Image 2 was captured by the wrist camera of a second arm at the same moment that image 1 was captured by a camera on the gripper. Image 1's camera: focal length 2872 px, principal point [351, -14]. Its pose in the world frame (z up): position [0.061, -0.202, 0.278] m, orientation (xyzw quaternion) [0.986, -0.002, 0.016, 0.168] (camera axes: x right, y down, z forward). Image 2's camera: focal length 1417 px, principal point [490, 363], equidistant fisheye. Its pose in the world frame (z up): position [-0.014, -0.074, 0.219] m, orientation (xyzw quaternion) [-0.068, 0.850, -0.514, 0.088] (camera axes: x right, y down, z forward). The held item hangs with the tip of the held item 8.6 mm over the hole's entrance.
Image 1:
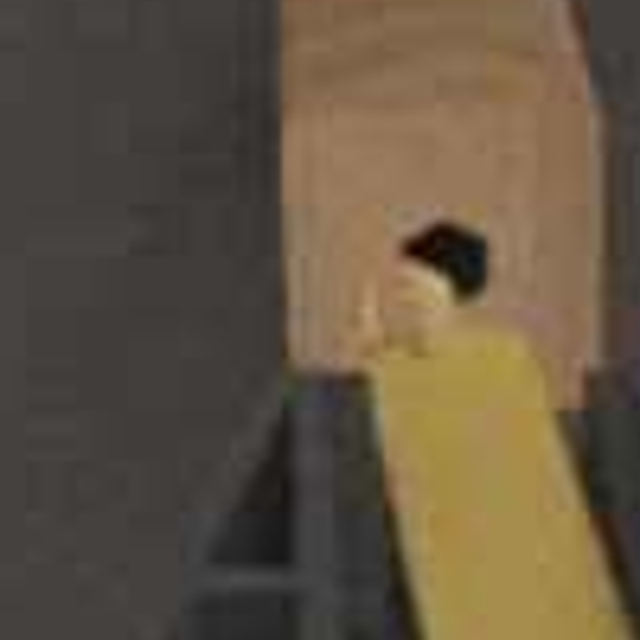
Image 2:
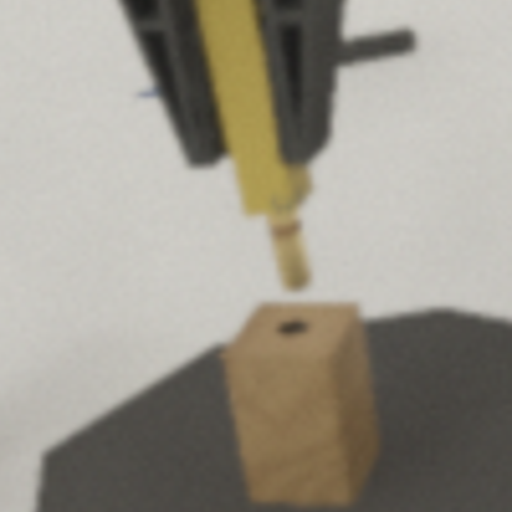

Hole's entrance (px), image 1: [444, 265]
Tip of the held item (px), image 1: [406, 300]
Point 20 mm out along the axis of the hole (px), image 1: [467, 420]
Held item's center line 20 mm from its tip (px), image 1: [451, 465]
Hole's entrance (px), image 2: [293, 328]
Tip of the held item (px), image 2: [298, 286]
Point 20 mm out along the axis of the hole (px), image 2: [276, 218]
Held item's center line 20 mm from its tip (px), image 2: [273, 174]
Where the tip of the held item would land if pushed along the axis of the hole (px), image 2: [305, 333]
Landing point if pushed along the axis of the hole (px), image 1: [399, 239]

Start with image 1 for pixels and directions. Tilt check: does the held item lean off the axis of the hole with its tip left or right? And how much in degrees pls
3.8° left

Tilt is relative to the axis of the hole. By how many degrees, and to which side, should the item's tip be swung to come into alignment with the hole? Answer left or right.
3.8 degrees, right

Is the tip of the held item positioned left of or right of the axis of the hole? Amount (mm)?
2.5 mm left

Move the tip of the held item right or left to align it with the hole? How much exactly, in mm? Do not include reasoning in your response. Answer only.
2.5 mm right

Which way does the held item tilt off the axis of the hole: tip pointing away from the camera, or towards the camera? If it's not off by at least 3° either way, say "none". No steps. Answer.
none

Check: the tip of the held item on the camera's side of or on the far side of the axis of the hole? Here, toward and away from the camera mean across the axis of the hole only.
Camera's side

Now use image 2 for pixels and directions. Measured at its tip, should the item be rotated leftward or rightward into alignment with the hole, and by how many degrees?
Leftward, 3.7°
